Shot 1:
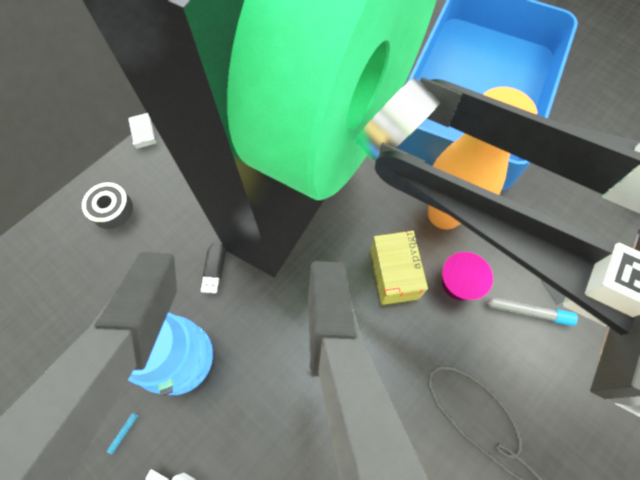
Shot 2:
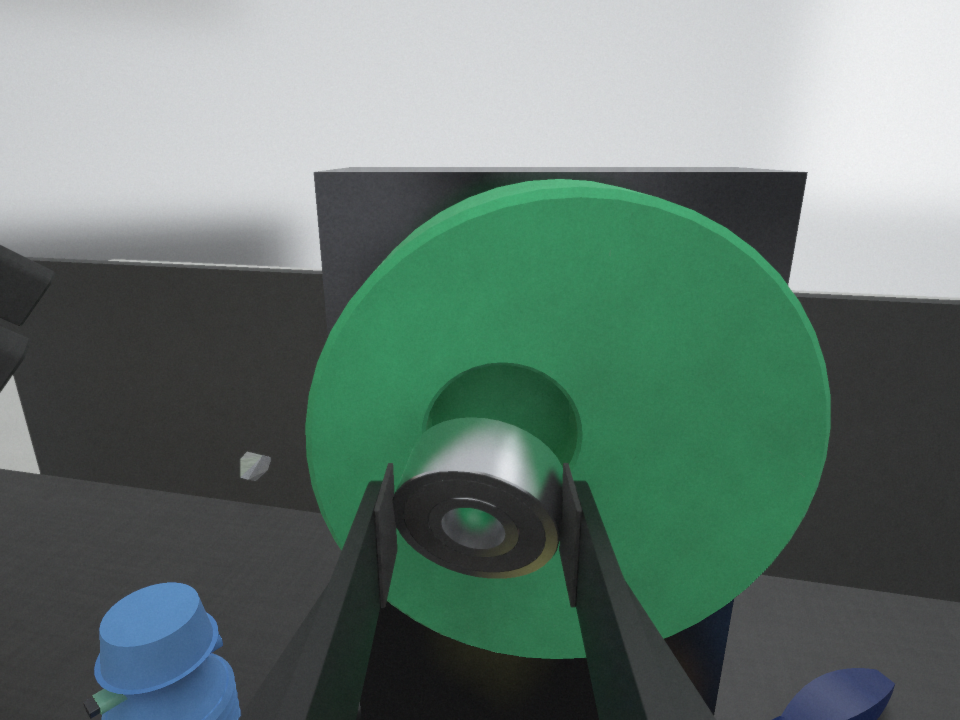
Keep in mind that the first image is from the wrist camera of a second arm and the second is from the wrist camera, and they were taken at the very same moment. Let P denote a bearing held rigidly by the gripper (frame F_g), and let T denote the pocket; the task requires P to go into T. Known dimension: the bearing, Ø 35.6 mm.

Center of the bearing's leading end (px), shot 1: [383, 110]
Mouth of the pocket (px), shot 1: [368, 87]
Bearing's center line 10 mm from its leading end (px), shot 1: [400, 127]
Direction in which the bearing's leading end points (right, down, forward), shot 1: [-0.71, -0.70, -0.06]
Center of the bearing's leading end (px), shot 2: [486, 475]
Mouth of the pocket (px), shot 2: [501, 438]
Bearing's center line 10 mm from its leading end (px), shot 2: [477, 510]
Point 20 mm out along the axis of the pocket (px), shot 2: [504, 482]
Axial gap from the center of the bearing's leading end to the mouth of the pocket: 9.6 mm
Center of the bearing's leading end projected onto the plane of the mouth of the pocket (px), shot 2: [486, 455]
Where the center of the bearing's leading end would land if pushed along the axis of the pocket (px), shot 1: [363, 101]
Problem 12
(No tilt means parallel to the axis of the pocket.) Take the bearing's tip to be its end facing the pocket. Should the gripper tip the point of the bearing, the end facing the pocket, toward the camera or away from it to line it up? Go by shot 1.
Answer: Away from it
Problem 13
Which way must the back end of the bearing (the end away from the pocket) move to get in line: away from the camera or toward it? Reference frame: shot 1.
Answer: Toward it
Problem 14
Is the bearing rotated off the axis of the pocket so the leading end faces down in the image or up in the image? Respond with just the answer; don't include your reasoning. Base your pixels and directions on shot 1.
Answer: Up
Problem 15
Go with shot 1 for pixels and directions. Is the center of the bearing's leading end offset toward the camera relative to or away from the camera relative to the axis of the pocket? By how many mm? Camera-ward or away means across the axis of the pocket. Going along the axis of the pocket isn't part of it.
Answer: Away, 1.3 mm
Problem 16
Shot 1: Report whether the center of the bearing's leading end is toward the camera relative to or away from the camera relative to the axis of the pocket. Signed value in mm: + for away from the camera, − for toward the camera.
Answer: +1.3
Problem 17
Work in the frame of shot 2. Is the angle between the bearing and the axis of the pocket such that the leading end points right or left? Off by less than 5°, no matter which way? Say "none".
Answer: Right
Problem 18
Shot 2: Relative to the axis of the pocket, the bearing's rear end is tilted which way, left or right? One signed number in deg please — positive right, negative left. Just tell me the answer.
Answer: -12
